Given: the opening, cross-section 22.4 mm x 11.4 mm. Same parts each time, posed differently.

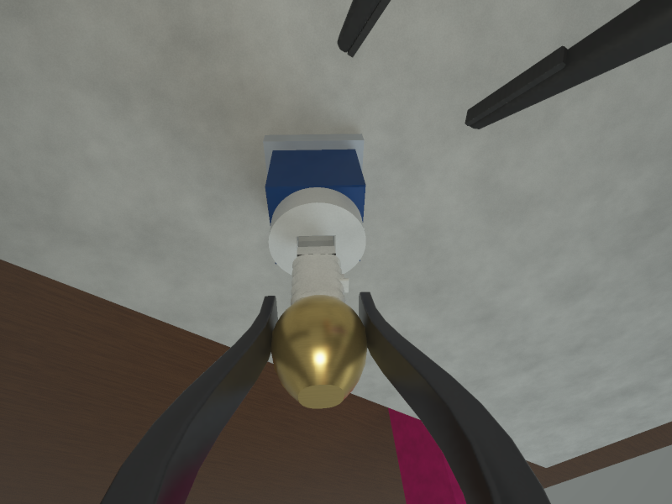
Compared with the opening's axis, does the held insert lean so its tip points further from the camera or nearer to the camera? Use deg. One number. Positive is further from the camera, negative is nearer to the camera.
0.0
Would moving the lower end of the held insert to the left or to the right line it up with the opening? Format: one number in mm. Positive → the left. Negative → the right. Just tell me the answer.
0.0
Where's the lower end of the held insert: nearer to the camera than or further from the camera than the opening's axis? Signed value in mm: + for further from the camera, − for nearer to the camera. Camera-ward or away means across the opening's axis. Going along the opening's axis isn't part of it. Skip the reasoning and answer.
0.0
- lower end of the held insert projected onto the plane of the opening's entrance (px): (316,244)
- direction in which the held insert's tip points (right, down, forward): [-0.07, -0.62, 0.78]

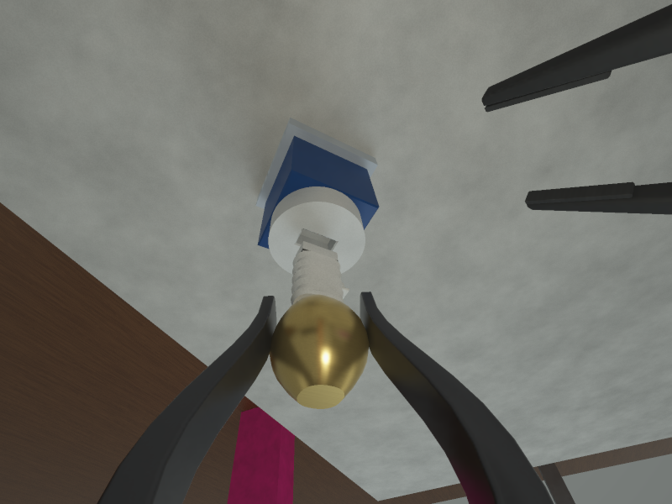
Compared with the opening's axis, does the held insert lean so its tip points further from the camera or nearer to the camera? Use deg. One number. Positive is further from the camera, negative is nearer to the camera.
-0.3
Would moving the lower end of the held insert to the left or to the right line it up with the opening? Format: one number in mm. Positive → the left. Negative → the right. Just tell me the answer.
0.0
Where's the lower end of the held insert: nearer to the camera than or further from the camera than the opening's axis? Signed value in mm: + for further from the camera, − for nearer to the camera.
0.1
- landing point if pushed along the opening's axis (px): (316,242)
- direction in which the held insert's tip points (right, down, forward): [-0.06, -0.62, 0.78]

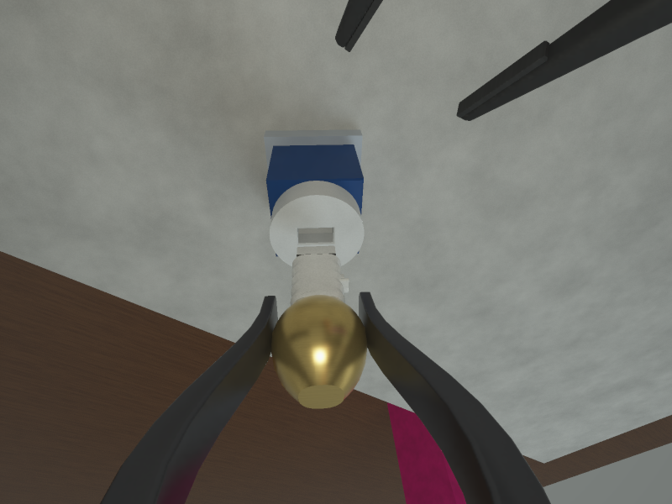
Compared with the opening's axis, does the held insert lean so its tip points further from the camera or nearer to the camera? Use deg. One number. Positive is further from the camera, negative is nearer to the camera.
-0.1
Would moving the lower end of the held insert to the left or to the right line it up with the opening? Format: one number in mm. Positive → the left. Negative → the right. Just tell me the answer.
0.0
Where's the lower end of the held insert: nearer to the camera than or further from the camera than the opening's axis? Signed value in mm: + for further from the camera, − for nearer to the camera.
0.2
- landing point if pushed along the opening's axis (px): (315,236)
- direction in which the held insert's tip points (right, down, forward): [-0.07, -0.62, 0.78]

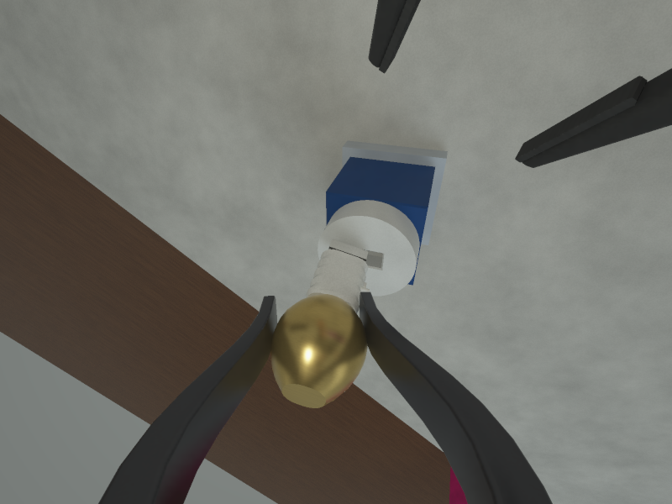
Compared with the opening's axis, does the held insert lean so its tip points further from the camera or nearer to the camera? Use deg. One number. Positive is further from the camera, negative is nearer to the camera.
-2.2
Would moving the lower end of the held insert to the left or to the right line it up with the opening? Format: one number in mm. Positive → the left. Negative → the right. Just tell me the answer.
-10.0
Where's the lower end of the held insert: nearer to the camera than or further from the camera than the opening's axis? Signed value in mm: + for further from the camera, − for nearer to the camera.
-2.2
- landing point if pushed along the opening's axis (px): (348,249)
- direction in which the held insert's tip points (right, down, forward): [0.22, -0.65, 0.73]

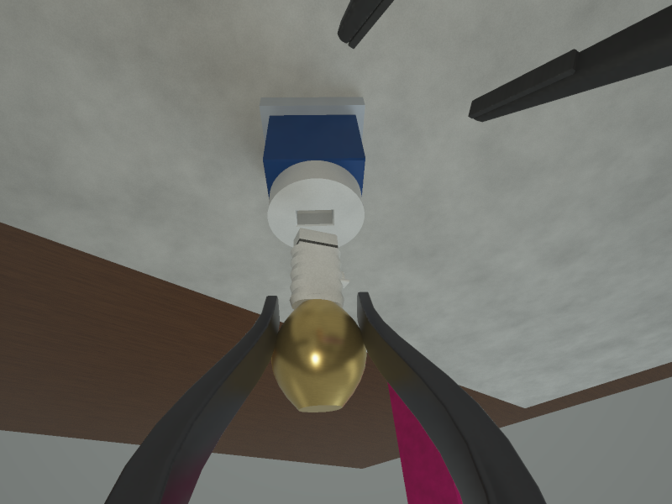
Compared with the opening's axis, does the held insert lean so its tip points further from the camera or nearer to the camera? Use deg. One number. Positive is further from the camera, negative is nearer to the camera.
-9.7
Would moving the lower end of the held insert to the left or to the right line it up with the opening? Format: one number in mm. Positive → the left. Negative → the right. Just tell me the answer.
0.0
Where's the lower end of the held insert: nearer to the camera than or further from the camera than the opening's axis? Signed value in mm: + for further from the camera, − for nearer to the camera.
-5.2
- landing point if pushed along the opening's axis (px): (314,211)
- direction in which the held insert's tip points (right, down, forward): [-0.06, -0.84, 0.54]
